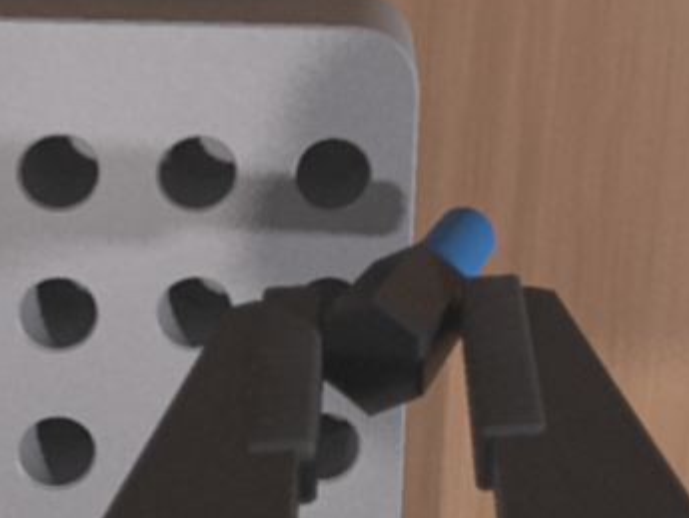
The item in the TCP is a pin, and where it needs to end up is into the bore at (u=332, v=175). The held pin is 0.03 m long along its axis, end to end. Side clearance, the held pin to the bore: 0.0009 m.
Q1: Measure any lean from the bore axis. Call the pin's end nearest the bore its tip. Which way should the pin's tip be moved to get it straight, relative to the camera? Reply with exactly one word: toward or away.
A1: toward

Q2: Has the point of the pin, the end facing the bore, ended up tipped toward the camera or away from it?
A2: Away from it

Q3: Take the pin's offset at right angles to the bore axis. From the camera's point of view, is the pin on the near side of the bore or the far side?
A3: The far side.

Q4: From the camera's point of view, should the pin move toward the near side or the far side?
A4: Toward the near side.

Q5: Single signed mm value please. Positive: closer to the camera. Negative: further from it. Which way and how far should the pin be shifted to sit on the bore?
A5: 5.7

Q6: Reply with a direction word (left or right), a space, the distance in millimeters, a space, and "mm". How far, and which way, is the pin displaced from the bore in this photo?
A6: right 15.1 mm

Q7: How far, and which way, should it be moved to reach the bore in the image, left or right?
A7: 15.1 mm left

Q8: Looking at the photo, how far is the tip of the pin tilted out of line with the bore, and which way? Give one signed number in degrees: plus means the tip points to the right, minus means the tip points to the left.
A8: 21°

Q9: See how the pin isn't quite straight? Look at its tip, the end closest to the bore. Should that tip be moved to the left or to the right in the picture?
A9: Left

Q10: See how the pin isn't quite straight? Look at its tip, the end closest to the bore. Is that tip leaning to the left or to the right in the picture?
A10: Right
